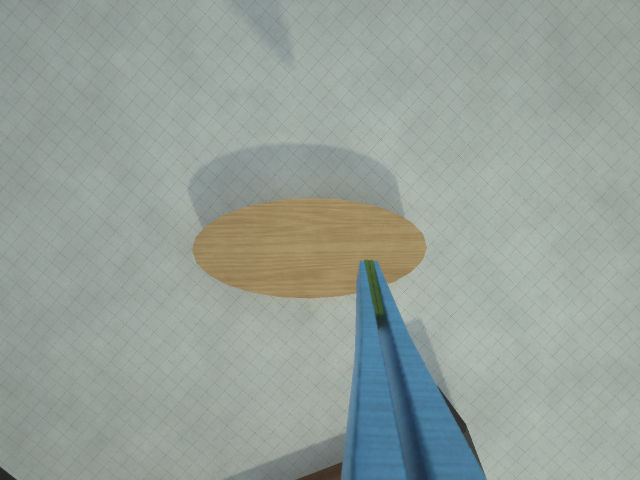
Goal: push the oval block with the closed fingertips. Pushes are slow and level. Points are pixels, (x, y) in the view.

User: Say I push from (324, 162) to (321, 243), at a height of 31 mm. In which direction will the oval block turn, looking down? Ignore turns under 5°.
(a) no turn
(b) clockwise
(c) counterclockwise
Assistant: b
